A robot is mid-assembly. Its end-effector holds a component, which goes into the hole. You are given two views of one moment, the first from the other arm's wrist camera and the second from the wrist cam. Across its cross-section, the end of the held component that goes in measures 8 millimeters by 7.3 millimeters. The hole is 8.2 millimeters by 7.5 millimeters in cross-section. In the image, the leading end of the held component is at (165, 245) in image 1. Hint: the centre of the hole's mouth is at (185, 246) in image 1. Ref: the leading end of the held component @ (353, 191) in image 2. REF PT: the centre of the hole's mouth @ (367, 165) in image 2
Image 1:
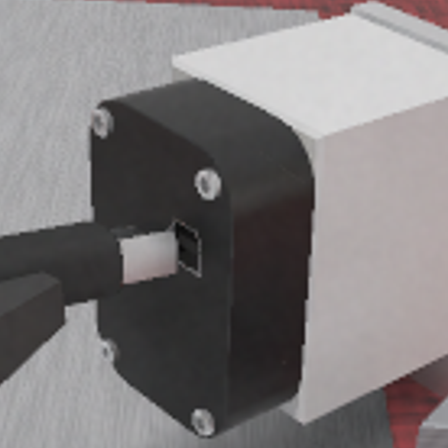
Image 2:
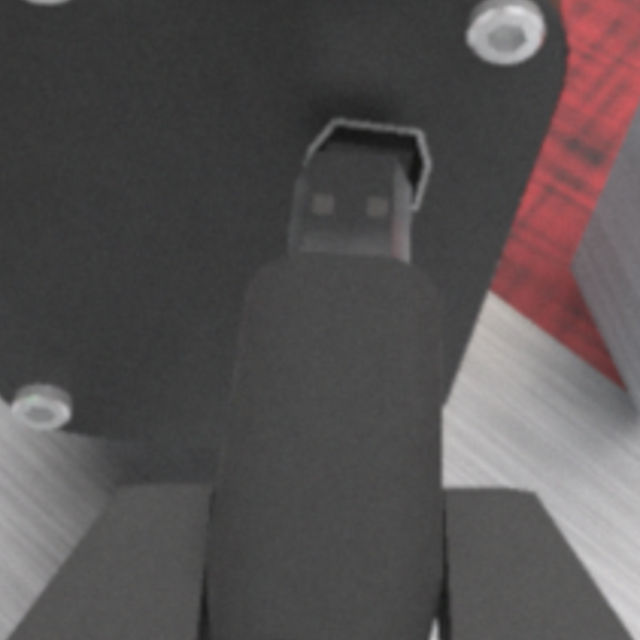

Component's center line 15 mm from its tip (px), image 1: (88, 260)
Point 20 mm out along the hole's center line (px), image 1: (87, 280)
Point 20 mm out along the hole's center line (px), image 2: (367, 399)
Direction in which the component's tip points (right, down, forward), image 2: [0.02, -0.60, 0.80]
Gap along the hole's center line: 3 mm
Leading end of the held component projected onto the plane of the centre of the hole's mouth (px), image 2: (353, 156)
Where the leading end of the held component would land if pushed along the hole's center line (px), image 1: (181, 239)
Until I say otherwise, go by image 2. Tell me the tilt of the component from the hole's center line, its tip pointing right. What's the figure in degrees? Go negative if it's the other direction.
2
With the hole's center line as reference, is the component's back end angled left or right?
Left
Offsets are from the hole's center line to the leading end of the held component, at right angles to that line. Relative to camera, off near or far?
Near
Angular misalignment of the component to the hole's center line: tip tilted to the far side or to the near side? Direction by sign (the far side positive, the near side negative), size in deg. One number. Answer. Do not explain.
6
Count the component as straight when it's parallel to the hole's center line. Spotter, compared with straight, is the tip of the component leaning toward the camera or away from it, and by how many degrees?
Away from the camera, 6°
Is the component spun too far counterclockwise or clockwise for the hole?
Counterclockwise
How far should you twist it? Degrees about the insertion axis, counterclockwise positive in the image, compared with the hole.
-8
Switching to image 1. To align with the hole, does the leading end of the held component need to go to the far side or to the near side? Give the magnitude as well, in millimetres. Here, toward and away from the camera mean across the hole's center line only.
1 mm to the near side
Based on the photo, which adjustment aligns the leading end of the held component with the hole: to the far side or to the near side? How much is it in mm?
1 mm to the near side
